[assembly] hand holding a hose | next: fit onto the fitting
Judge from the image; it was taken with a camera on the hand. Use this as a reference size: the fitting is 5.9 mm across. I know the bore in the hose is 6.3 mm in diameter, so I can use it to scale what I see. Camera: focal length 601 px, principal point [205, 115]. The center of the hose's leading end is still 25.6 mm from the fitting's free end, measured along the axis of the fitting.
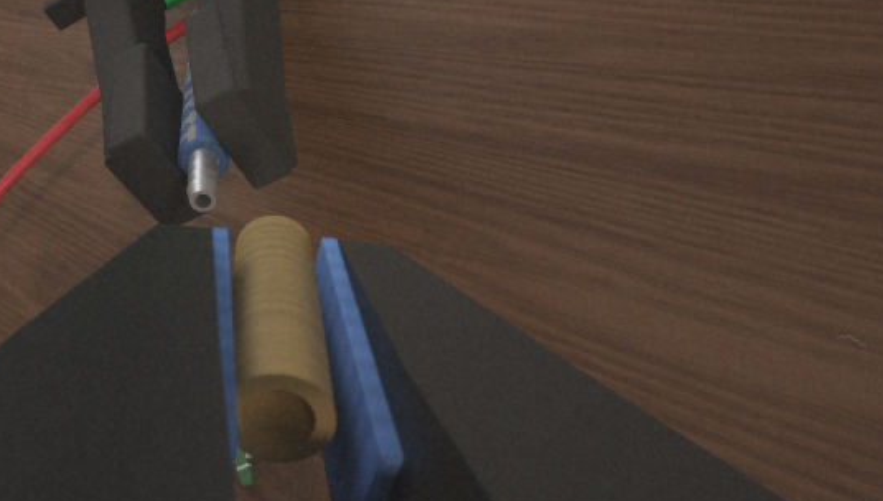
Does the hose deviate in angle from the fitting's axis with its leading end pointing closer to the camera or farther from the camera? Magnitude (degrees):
Farther, 9°

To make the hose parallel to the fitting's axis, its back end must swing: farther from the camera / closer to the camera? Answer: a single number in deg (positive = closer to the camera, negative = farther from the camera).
-9

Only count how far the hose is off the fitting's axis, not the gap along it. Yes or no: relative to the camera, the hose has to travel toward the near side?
No

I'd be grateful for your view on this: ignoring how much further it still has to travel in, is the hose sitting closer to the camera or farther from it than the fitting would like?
closer

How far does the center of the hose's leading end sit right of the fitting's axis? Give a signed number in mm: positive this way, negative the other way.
10.0

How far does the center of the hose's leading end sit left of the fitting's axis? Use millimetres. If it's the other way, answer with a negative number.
-10.0
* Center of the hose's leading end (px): [273, 248]
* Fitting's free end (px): [202, 201]
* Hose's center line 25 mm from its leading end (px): [277, 402]
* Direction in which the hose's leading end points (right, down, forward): [0.09, -0.33, 0.94]
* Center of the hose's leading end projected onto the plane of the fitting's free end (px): [259, 145]
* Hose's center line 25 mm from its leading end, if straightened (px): [299, 432]
